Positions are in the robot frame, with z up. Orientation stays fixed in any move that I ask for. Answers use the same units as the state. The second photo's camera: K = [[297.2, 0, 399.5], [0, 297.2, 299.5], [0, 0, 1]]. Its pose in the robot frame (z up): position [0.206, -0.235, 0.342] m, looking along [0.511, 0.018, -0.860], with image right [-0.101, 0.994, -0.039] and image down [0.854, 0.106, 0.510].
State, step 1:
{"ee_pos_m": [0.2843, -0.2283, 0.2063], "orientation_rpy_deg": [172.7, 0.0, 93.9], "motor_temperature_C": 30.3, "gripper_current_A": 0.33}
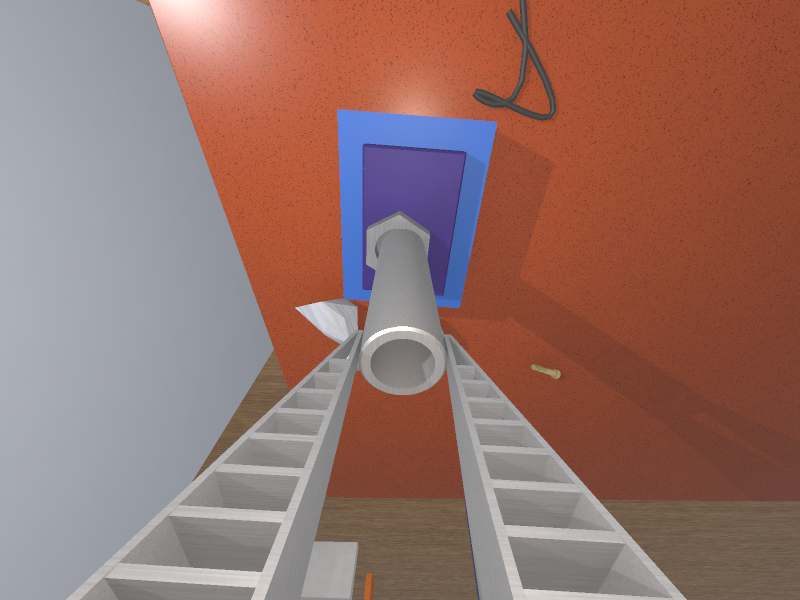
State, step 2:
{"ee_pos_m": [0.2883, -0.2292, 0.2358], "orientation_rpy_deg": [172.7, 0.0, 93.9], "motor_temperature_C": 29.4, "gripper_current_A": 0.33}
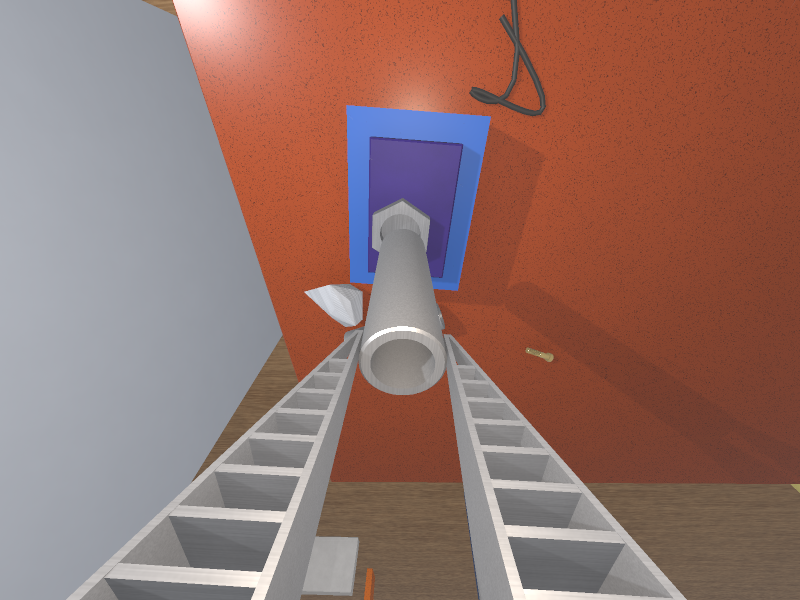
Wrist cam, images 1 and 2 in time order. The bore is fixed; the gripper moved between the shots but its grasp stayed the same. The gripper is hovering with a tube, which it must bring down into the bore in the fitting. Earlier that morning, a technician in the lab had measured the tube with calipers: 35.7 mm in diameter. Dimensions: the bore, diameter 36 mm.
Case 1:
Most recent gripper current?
0.33 A

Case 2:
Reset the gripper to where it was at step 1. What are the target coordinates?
[0.2843, -0.2283, 0.2063]
